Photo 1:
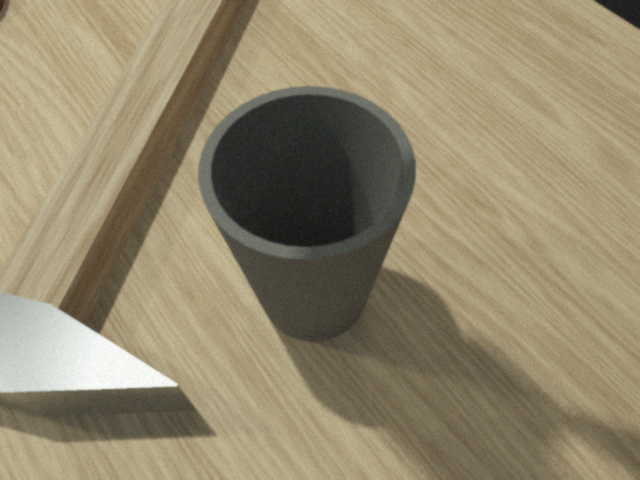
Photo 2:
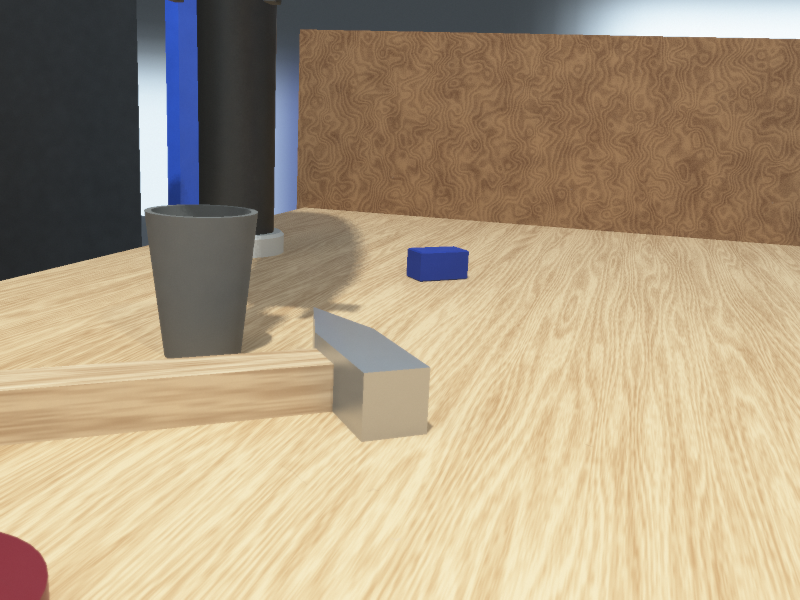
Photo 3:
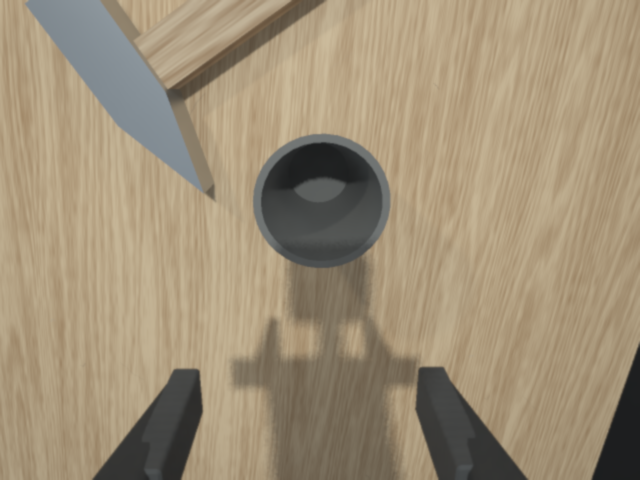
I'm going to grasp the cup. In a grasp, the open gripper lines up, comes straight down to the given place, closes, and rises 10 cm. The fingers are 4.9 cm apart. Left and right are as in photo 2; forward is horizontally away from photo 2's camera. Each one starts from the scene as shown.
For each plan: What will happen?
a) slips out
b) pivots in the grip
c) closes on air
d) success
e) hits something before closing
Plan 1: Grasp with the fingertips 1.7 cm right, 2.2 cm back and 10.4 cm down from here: c
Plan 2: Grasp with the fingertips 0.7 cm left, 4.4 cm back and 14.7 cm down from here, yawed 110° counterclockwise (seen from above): d
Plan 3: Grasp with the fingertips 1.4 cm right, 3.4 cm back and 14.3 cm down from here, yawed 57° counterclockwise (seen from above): a
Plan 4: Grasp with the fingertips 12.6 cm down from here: e
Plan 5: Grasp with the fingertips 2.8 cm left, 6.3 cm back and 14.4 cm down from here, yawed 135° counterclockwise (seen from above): c
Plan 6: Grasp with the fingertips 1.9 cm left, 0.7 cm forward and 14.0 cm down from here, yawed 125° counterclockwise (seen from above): d
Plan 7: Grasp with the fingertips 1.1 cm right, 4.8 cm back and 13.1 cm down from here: e
